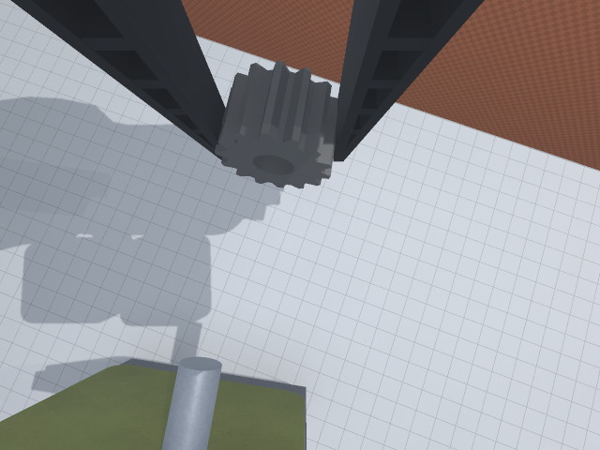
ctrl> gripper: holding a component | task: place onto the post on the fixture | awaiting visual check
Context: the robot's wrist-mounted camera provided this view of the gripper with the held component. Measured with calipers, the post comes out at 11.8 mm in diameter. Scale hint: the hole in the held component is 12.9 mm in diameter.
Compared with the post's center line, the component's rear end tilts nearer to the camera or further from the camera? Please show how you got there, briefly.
Leading end at (273,165)
20 mm back along its center line: (284,109)
If it were straight, that would be at (284,104)
The difference has a component of 4.0 px further from the camera
At about 1.52 px/mm, that's 4.0 / 1.52 = 2.6 mm
Its rear end leans asin(2.6 / 20) = 7° that way, so its leading end points nearer to the camera
=> Further
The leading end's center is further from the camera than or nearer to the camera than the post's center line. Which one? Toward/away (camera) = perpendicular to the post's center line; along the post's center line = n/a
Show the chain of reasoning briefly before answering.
Leading end at (273,165), post at (201,363)
Gap along the axis ≈ 60.0 mm
Pushed straight on, it lands at (237,373)
Its miss has a component of 6.5 px nearer to the camera
Scale that way ≈ 1.23 px/mm
Offset = 6.5 / 1.23 = 5.3 mm
=> Nearer
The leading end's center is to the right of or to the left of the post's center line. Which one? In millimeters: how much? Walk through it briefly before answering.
Leading end at (273,165), post at (201,363)
Gap along the axis ≈ 60.0 mm
Pushed straight on, it lands at (237,373)
Its miss has a component of 37.8 px to the right
Scale that way ≈ 3.64 px/mm
Offset = 37.8 / 3.64 = 10.4 mm
=> Right, 10.4 mm
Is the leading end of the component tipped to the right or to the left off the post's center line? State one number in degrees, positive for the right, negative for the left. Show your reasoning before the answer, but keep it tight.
Leading end at (273,165)
20 mm back along its center line: (284,109)
If it were straight, that would be at (284,104)
The difference has a component of 1.7 px to the right
At about 3.18 px/mm, that's 1.7 / 3.18 = 0.5 mm
Its rear end leans asin(0.5 / 20) = 1° that way, so its leading end points to the left
=> -1
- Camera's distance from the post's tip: 10.4 cm
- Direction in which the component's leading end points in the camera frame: [-0.15, 0.95, -0.28]
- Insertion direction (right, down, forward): [-0.15, 0.98, -0.15]
